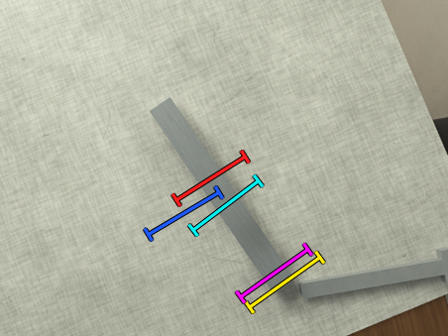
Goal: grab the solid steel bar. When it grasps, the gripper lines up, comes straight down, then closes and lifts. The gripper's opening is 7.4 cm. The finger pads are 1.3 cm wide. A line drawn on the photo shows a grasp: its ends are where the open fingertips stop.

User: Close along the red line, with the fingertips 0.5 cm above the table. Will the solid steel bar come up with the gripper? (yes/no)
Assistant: yes
